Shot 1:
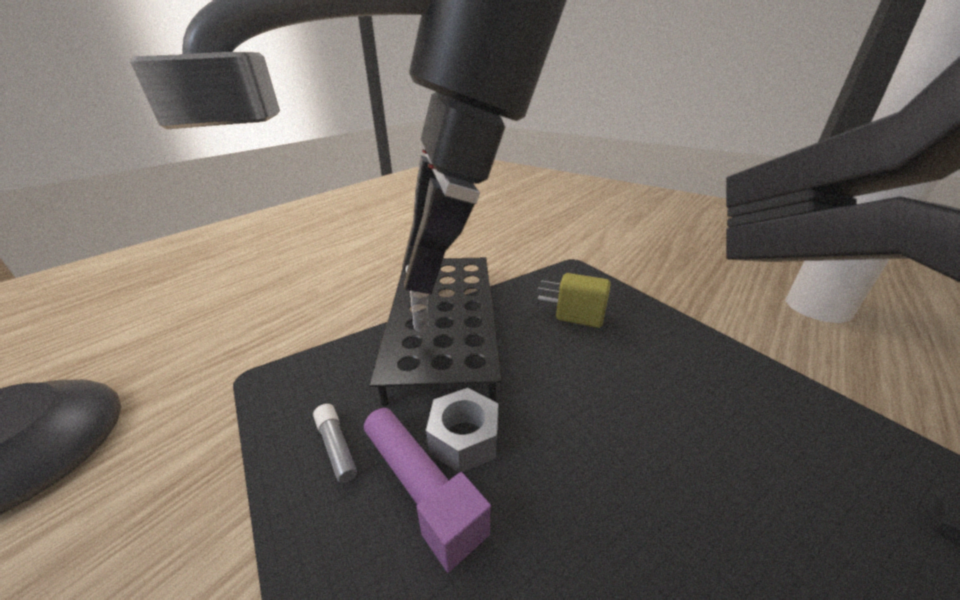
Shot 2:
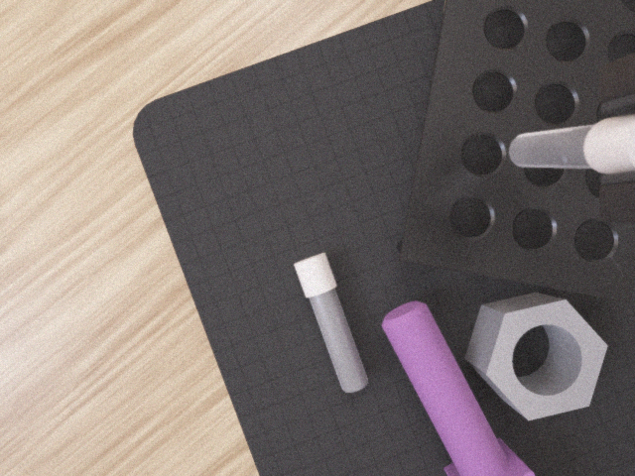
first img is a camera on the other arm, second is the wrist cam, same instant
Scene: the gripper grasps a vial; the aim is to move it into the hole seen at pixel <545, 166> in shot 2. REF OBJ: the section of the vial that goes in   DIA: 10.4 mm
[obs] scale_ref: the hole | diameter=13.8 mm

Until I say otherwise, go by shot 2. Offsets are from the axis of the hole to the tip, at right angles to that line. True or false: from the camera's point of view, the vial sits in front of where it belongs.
True
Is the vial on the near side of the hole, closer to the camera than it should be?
Yes
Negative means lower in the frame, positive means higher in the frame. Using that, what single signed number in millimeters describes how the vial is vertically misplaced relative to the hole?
+7.2 mm
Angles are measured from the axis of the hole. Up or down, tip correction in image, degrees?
Down 9.6°
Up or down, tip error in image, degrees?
Up 9.6°
